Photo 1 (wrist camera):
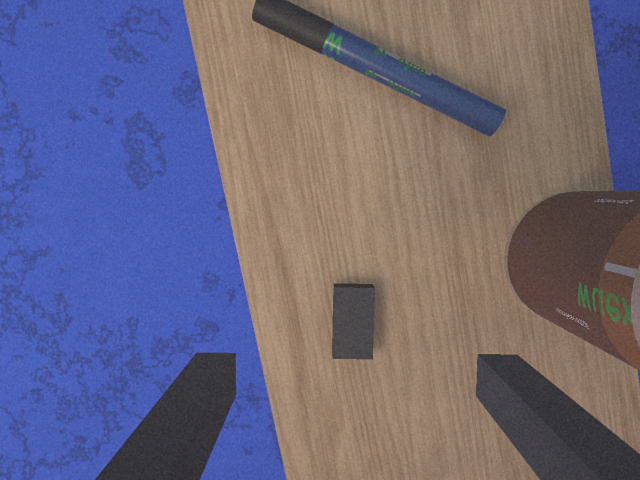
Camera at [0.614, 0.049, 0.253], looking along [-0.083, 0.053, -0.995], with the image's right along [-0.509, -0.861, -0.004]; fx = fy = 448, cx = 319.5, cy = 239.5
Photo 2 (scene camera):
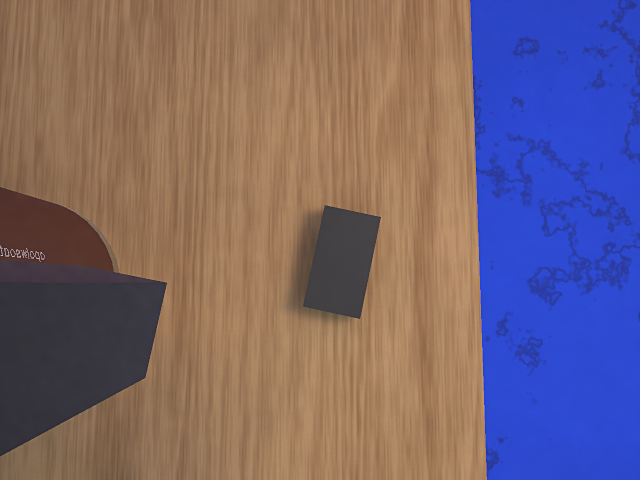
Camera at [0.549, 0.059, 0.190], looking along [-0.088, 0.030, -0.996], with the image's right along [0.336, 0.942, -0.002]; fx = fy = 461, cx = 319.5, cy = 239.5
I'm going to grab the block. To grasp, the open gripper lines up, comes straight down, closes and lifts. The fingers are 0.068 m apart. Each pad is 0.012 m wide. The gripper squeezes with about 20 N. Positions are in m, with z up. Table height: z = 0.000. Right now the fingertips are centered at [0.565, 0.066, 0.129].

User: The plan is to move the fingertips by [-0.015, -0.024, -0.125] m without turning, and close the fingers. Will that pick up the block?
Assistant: No

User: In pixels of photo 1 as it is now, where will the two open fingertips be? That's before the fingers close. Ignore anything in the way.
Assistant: [328, 285] and [448, 286]

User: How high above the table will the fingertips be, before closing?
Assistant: 0.003 m

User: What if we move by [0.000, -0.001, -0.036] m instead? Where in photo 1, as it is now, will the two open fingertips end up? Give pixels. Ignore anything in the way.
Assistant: [257, 332] and [442, 333]

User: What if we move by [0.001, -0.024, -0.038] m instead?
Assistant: [310, 296] and [495, 297]

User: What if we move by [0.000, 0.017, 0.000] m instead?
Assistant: [186, 400] and [422, 401]

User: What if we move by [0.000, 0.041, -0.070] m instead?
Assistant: [189, 354] and [341, 355]

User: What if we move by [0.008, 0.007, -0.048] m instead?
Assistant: [234, 315] and [407, 316]

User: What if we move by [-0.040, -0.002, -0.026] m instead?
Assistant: [315, 435] and [509, 436]

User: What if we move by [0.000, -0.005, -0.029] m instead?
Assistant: [265, 332] and [460, 333]

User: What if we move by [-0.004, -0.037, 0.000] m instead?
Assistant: [355, 319] and [595, 320]
